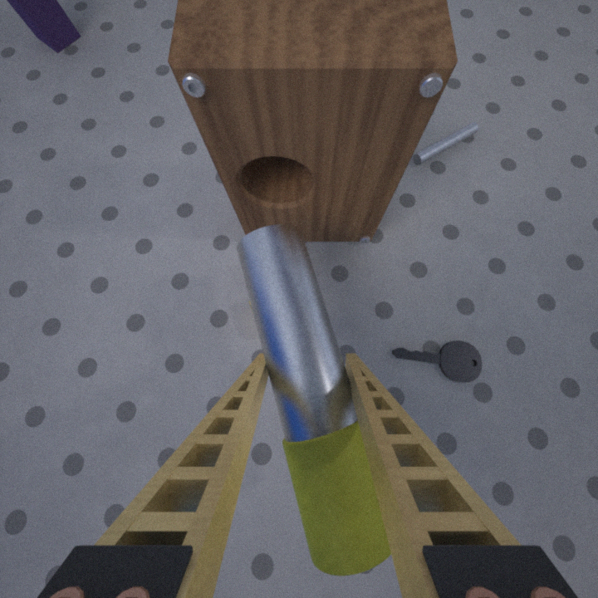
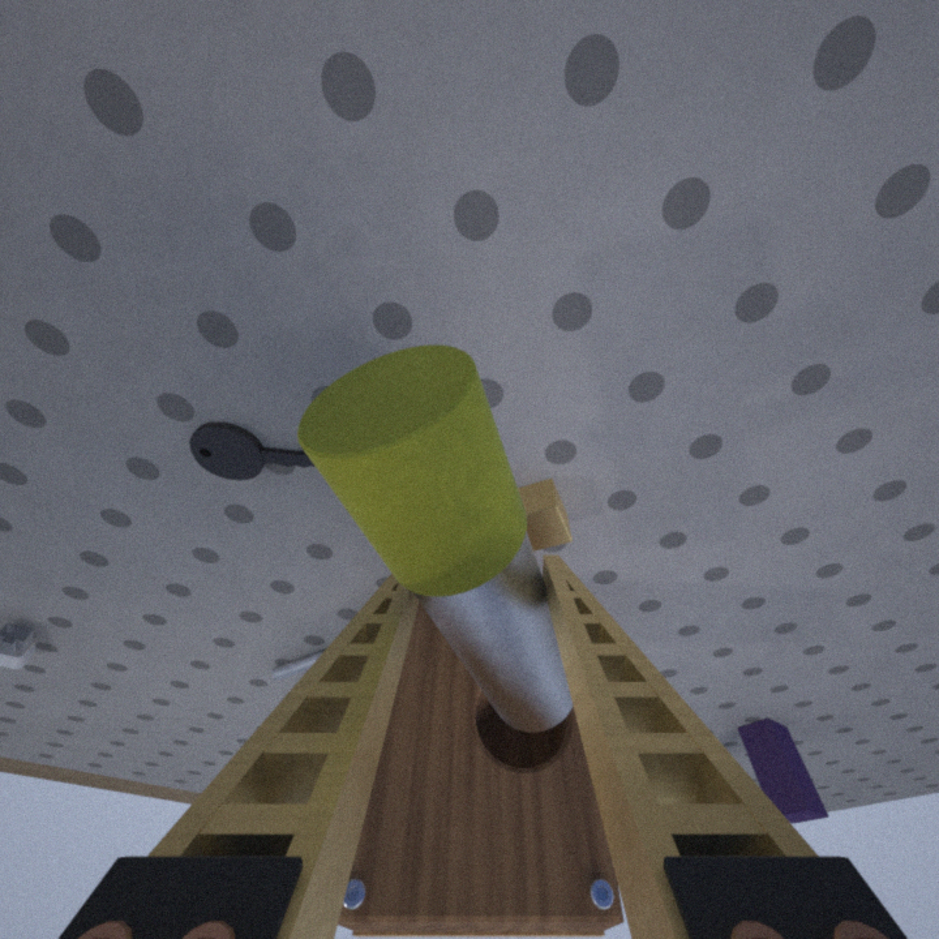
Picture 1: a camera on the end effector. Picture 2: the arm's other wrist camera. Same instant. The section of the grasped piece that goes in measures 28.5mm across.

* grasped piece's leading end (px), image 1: (270, 243)
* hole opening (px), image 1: (277, 186)
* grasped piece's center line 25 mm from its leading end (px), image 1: (285, 297)
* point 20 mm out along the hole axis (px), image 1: (276, 225)
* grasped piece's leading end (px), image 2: (532, 683)
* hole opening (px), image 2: (521, 713)
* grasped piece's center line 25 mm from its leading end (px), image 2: (513, 646)
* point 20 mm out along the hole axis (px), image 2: (524, 690)
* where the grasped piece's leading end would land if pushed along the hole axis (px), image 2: (527, 718)
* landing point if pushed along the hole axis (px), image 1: (272, 183)

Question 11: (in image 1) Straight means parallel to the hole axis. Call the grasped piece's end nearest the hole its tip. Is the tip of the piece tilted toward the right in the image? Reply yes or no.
no

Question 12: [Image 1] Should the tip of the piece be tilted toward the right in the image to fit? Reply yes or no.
yes

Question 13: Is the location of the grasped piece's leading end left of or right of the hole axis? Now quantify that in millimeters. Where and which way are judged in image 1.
2 mm left

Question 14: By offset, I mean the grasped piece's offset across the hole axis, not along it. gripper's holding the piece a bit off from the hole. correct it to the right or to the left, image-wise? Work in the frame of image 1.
to the right

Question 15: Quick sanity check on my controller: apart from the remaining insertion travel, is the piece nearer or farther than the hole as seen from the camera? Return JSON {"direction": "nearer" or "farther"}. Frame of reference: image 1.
{"direction": "nearer"}

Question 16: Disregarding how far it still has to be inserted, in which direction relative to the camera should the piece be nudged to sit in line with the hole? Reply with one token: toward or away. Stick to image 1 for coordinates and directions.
away

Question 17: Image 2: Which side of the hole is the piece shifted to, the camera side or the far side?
The camera side, 1 mm.

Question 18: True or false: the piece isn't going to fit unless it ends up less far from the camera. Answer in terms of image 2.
False

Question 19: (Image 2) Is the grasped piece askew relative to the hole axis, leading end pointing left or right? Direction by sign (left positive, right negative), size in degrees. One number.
-16

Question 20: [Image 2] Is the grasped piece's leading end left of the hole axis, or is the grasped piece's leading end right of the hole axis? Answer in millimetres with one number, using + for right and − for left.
2

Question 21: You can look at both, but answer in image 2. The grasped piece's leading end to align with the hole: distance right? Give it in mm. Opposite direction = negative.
-2
